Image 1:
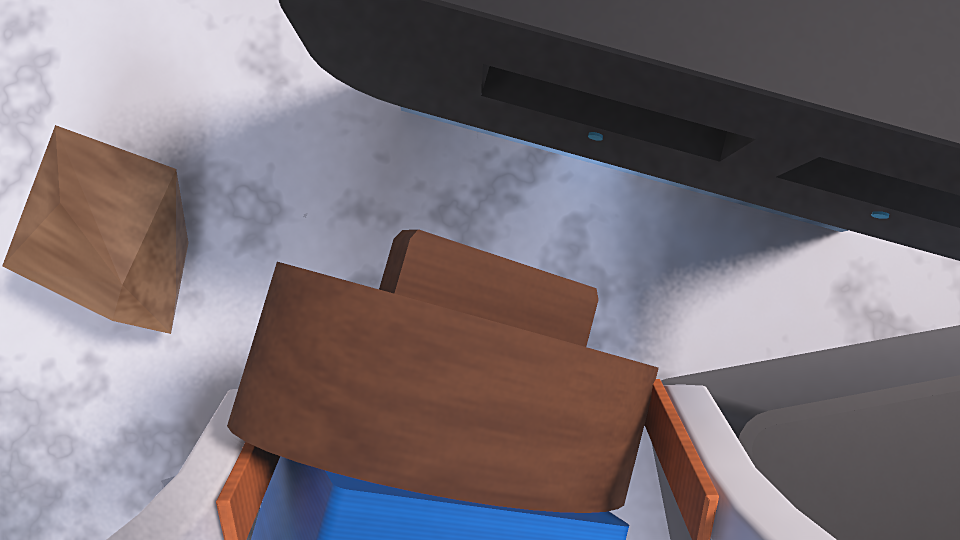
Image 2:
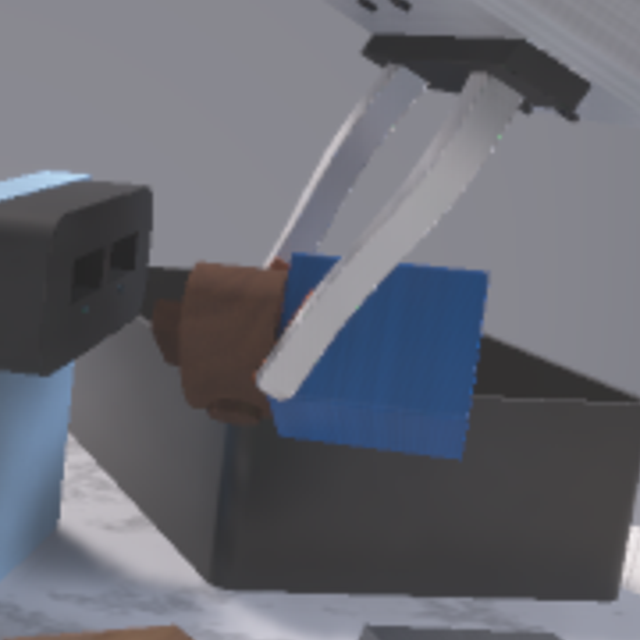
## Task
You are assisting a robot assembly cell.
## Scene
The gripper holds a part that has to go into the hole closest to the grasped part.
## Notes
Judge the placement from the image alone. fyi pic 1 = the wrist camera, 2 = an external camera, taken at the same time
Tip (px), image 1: (502, 260)
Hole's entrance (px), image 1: (609, 116)
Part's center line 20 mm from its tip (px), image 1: (463, 402)
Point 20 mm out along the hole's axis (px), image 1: (567, 272)
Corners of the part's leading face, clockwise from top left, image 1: (401, 230), (418, 229), (596, 288), (570, 285)
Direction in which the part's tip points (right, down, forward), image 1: [0.27, -0.96, 0.08]
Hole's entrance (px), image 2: (88, 274)
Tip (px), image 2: (160, 332)
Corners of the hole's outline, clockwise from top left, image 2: (74, 259), (105, 246), (101, 288), (70, 305)
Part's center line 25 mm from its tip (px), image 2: (271, 345)
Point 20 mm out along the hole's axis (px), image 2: (173, 284)
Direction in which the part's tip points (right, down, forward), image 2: [-0.94, -0.14, 0.30]
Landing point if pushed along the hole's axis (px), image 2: (76, 322)
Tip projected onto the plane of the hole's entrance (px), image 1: (539, 125)

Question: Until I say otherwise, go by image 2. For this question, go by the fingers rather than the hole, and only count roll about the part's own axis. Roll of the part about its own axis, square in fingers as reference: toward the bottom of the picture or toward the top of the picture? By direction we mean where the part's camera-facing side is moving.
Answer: Up

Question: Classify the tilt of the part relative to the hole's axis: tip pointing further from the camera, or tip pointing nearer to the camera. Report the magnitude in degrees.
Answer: 0°

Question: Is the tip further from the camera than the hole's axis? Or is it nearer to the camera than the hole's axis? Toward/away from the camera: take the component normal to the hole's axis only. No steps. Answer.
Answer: Nearer

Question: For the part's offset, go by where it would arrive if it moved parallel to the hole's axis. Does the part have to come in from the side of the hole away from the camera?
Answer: No

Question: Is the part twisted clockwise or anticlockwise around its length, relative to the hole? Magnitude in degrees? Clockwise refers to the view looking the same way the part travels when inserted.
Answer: Clockwise, 25°

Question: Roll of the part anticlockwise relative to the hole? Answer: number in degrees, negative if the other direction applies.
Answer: -25

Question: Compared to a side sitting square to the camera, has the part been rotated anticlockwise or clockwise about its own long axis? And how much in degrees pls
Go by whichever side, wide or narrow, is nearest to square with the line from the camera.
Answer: Clockwise, 16°

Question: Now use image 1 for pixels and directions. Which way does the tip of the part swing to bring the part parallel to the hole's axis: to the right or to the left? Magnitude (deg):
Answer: 0°
